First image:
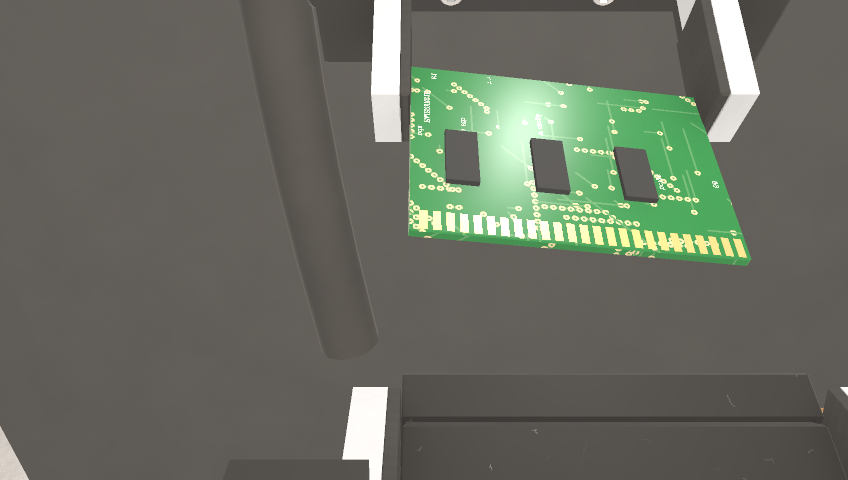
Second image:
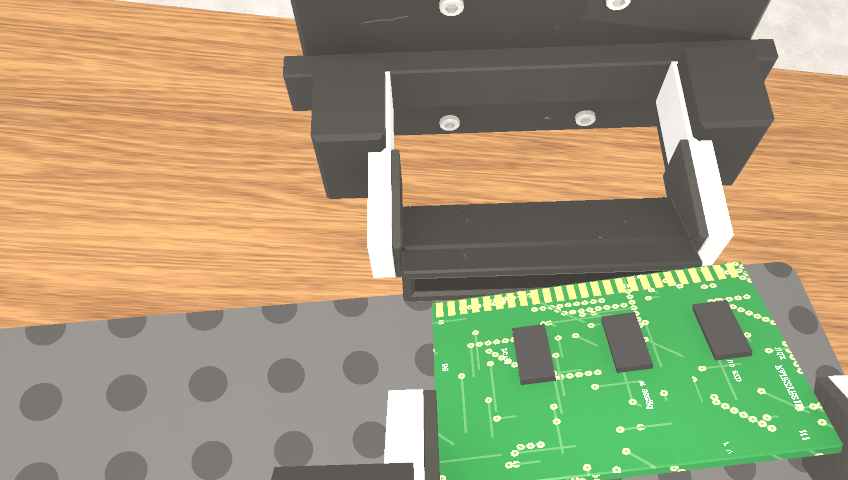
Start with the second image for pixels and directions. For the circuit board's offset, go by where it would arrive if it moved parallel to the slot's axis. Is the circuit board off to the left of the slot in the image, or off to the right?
It's off to the right.

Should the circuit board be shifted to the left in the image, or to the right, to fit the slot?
It should be shifted to the left.

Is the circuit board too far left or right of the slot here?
right

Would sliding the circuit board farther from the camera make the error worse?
No

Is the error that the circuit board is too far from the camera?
No

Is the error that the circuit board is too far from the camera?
No

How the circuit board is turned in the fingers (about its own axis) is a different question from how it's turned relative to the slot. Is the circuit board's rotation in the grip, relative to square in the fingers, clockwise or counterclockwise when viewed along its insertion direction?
Counterclockwise

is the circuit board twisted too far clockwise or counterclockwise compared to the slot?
counterclockwise

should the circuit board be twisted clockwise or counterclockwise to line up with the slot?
clockwise

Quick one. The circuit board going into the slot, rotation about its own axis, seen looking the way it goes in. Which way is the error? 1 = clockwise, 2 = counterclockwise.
2
